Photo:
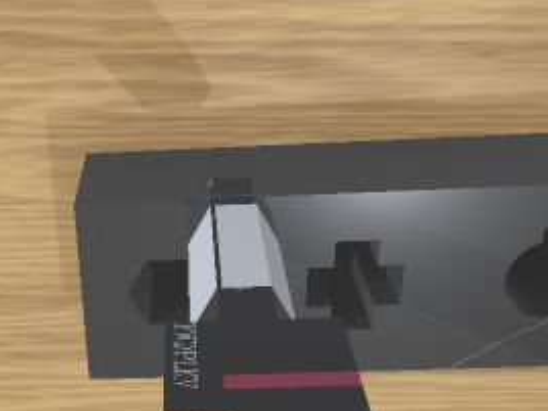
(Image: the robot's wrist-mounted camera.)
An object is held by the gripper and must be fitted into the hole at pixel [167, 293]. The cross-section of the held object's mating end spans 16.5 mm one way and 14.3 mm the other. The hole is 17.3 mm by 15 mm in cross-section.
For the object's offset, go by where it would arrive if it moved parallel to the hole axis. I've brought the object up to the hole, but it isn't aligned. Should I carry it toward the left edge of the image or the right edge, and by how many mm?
The left edge, 13.5 mm

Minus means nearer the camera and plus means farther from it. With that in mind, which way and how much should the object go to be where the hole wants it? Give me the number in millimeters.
+21.5 mm

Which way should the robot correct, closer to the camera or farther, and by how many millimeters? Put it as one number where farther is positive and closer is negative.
+21.5 mm

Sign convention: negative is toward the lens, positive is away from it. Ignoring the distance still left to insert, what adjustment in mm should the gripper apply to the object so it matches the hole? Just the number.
21.5
